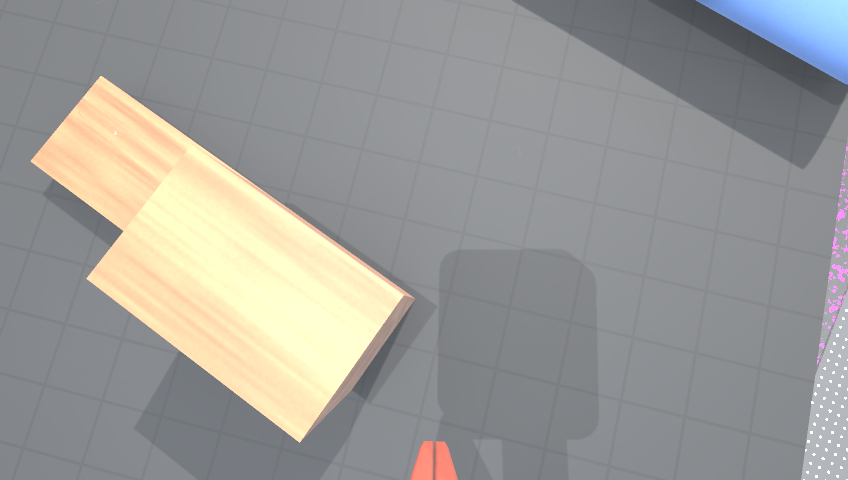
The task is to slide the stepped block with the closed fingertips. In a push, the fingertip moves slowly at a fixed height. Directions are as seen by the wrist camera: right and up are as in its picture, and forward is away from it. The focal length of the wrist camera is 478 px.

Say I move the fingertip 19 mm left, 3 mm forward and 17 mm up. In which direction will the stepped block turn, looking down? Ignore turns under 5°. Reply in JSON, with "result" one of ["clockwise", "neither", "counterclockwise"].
{"result": "neither"}
